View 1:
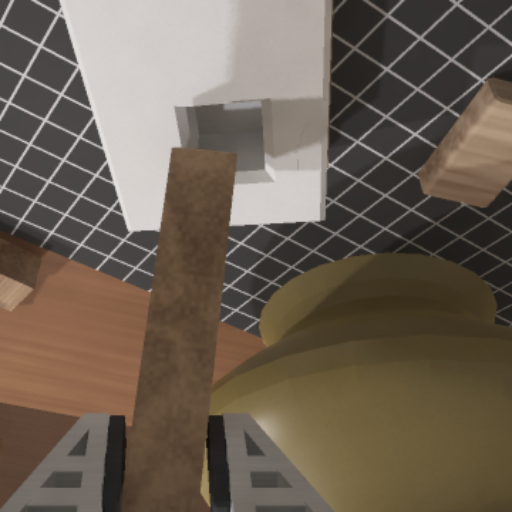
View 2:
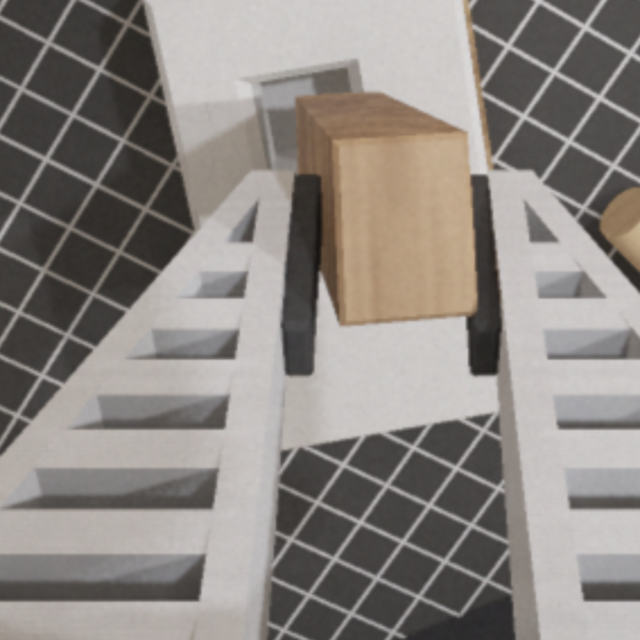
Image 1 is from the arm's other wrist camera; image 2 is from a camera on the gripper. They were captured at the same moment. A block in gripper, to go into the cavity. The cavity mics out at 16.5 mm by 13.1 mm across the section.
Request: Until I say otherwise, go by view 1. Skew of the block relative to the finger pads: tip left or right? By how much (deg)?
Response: Right, 8°
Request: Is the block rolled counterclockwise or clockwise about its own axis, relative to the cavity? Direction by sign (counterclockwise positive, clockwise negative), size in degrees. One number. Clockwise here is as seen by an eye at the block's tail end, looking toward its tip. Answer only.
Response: -8
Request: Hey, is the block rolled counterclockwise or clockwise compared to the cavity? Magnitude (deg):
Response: Clockwise, 8°
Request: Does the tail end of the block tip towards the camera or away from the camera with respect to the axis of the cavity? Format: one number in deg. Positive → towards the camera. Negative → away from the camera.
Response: -21
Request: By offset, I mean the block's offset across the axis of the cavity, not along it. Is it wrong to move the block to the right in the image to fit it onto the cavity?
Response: No
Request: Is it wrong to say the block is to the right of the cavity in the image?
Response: Yes
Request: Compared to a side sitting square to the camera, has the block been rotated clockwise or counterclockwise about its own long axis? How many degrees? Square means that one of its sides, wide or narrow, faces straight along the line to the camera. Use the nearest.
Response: Counterclockwise, 3°
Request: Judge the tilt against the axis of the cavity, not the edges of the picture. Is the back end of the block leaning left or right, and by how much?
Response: Left, 5°
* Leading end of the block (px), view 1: (204, 166)
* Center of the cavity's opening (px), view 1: (227, 145)
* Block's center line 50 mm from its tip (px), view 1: (167, 459)
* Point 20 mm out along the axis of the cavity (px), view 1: (226, 228)
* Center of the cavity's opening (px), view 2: (309, 136)
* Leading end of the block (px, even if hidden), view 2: (339, 149)
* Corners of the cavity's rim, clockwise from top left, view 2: (249, 88), (347, 72), (367, 182), (272, 198)
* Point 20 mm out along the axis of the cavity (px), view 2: (308, 214)
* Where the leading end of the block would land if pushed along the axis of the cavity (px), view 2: (338, 131)
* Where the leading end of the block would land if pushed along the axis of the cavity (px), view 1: (205, 147)
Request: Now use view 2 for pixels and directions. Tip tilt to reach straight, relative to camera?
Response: 21° toward the camera.
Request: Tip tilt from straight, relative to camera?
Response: 21° away from the camera.
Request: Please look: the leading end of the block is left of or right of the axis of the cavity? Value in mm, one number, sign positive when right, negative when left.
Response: +3.9
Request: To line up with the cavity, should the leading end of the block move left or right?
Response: Left
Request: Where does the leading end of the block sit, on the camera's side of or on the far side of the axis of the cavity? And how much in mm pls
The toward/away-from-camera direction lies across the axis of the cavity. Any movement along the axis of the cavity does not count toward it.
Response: Camera's side, 0.6 mm
